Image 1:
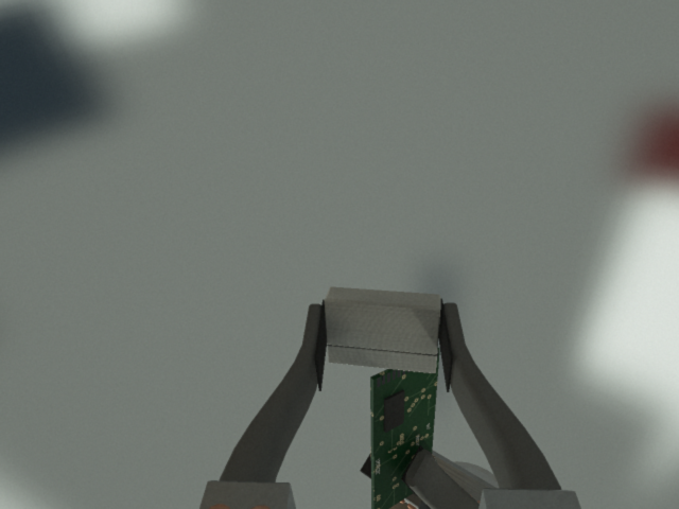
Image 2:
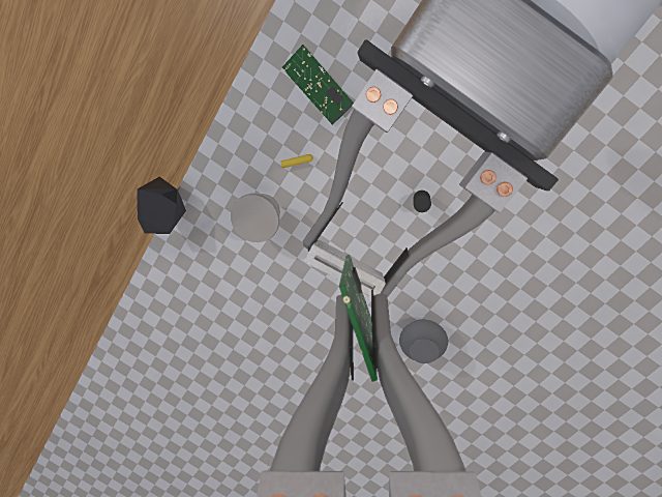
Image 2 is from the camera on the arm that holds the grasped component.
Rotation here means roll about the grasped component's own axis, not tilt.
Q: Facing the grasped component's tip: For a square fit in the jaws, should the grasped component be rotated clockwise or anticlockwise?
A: anticlockwise

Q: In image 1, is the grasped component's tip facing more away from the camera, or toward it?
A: toward
